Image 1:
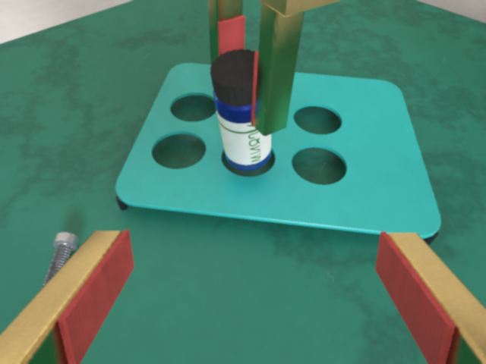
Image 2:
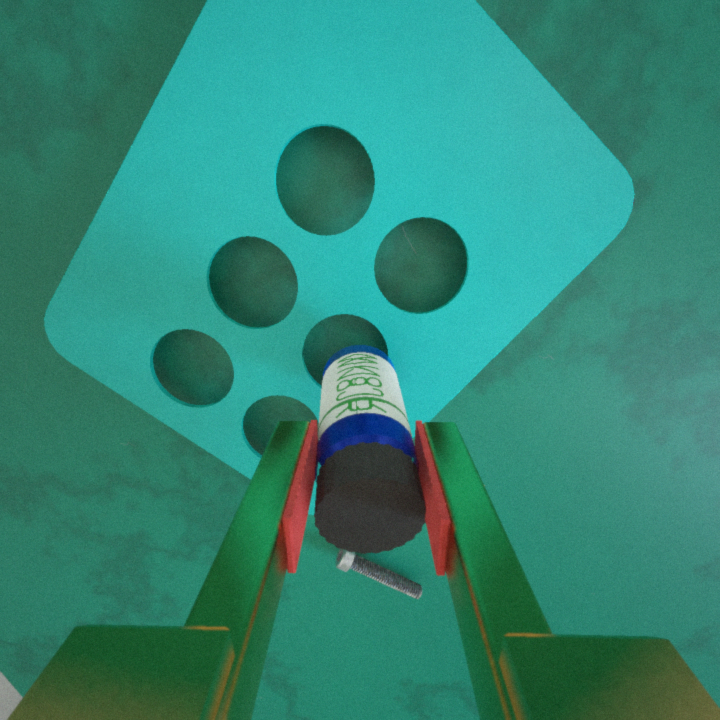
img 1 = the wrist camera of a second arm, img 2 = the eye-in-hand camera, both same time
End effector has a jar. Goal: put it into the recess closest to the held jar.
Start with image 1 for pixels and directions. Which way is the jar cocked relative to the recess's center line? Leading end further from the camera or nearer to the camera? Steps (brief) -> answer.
Leading end at (248, 153)
50 mm back along its center line: (242, 95)
If it were straight, that would be at (251, 87)
The difference has a component of 8.0 px nearer to the camera
At about 1.13 px/mm, that's 8.0 / 1.13 = 7.1 mm
Its rear end leans asin(7.1 / 50) = 8° that way, so its leading end points further from the camera
Answer: Further
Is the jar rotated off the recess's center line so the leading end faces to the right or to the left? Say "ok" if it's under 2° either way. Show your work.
Leading end at (248, 153)
50 mm back along its center line: (242, 95)
If it were straight, that would be at (251, 87)
The difference has a component of 9.2 px to the left
At about 1.91 px/mm, that's 9.2 / 1.91 = 4.8 mm
Its rear end leans asin(4.8 / 50) = 6° that way, so its leading end points to the right
Answer: Right
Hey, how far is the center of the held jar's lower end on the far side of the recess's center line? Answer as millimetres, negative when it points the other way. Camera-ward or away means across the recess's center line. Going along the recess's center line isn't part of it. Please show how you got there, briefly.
Image 1: leading end at (248, 153), recess at (248, 156)
Image 2: leading end at (359, 374), recess at (345, 356)
Let g be the gap along the axis, d the offset away from image 1's camera, and s the offset to the right in image 1
s ≈ 0.0 mm
In image 1 it looks 1.8 mm out along the axis: 0.7 g + 0.71 d = 1.8
In image 2 it looks 6.9 mm across the axis (right is positive): -0.91 d + 0.43 s = 6.9
Solving: g = 10.3 mm, d = -7.6 mm
Answer: -7.6
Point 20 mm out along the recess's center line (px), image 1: (249, 134)
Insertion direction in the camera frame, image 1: [-0.03, 0.65, 0.76]
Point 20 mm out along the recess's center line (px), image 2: (342, 373)
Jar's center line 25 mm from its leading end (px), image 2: (362, 412)
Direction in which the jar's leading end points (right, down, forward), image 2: [-0.04, -0.49, 0.87]
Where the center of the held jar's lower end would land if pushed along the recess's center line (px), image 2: (359, 366)
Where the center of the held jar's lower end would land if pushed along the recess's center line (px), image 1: (247, 164)
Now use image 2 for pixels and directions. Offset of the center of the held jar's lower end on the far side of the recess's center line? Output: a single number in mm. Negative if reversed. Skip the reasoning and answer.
+3.6
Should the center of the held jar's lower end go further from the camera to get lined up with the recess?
No
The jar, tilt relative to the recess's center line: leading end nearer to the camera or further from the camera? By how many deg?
9° nearer
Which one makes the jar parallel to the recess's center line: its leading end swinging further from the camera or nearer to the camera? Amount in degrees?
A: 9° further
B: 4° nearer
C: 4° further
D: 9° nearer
A
